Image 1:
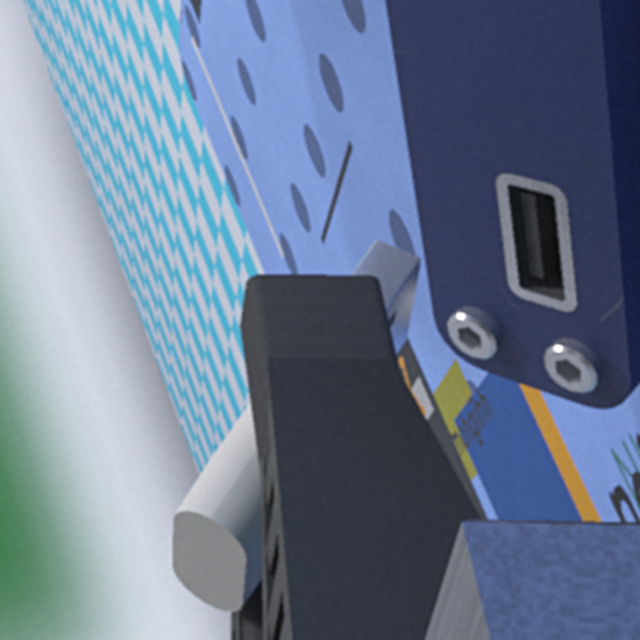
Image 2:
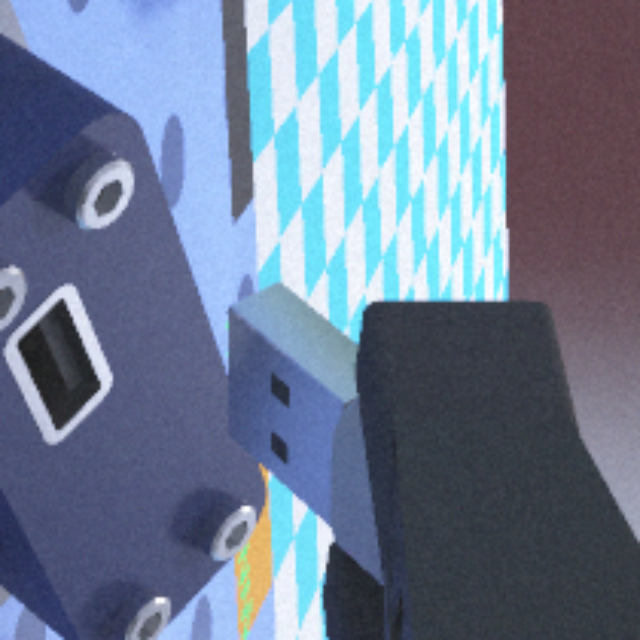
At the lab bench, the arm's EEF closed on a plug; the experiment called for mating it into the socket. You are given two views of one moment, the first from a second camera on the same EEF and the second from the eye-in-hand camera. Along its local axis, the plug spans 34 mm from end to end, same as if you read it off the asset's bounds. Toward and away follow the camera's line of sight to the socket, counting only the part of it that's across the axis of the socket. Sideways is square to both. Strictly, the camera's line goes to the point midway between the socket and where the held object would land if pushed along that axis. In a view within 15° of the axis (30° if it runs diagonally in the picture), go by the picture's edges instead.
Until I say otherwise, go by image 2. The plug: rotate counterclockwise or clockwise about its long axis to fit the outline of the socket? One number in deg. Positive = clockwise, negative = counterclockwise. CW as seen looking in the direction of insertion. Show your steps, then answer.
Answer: Across its tip, its midline runs from [226, 372] to [278, 344]
Matched to the socket, that would run from [227, 378] to [277, 337]
So it's rolled about 18° clockwise
Final answer: -18
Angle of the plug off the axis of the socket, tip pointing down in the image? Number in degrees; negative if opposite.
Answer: -5
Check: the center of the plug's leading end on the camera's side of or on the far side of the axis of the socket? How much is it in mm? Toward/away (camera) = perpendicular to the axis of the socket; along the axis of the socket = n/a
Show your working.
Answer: Image 2: tip at [252, 358], socket at [59, 366]
Image 1: tip at [392, 288], socket at [536, 243]
Let g be the gap along the axis, d the offset away from image 2's camera, and s the offset downward in image 2
s ≈ -8.2 mm
In image 2 it looks 10.1 mm out along the axis: 0.86 g + 0.51 d + 0.01 s = 10.1
In image 1 it looks 11.8 mm out along the axis: 0.74 g - 0.39 d - 0.55 s = 11.8
Solving: g = 10.8 mm, d = 1.8 mm
Final answer: Far side, 1.8 mm
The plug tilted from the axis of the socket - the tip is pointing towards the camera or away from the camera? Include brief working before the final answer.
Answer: If it were straight, the plug would be seen about 63° from end-on
It's seen about 55° from end-on
Its tail end leans 63 - 55 = 8° towards the camera, so its tip points away from the camera
Final answer: Away
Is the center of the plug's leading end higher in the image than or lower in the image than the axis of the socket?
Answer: Higher
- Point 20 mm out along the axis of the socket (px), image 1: [413, 367]
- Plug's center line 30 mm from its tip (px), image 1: [233, 524]
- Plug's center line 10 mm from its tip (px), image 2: [349, 442]
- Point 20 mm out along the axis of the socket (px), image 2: [273, 526]
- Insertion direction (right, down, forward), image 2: [-0.64, -0.45, 0.61]
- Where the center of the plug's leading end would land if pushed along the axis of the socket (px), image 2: [138, 279]
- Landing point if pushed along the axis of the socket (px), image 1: [457, 226]
